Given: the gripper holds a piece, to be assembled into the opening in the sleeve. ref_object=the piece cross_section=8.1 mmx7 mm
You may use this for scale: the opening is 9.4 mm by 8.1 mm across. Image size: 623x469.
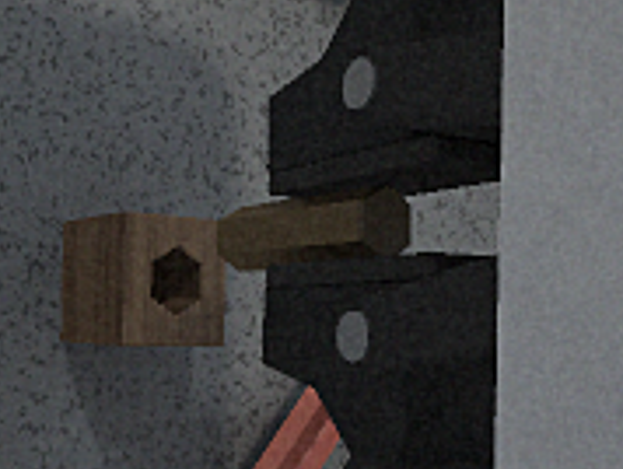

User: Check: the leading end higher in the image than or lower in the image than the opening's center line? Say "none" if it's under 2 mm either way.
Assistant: Higher
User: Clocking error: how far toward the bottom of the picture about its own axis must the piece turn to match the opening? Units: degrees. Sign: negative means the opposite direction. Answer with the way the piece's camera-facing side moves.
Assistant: 0
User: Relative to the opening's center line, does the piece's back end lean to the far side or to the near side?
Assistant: Near side
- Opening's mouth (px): (178, 281)
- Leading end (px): (239, 239)
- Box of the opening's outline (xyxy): [152, 248, 202, 313]
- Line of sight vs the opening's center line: 33°
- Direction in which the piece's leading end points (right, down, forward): [-0.49, -0.01, 0.87]
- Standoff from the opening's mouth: 14.2 mm
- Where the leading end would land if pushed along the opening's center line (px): (177, 245)
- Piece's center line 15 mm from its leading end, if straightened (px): (320, 231)
